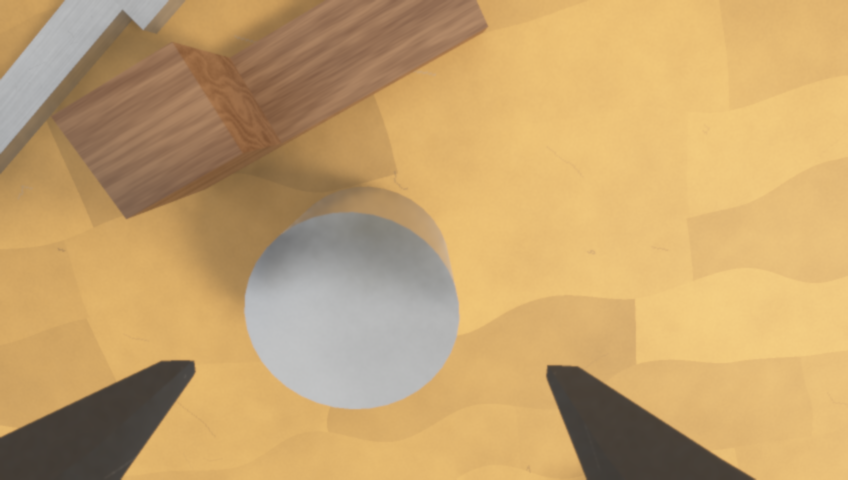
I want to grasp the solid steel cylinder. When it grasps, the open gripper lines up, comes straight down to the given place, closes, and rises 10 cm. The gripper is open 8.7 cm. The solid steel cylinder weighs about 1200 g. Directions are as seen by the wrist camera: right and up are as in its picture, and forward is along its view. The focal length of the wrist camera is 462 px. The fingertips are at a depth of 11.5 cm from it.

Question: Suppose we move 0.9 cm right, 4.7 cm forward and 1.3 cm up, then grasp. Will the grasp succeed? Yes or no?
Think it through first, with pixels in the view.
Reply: Open fingertips: (286, 292) and (535, 296)
Their height above the table: 2.7 cm
Way in: a finger hits the solid steel cylinder at (270, 319).
Answer: No

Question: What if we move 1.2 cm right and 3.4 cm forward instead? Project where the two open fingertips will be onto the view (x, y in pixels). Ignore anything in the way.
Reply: (286, 337) and (557, 341)

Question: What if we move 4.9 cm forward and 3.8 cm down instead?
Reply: (263, 437) and (510, 439)
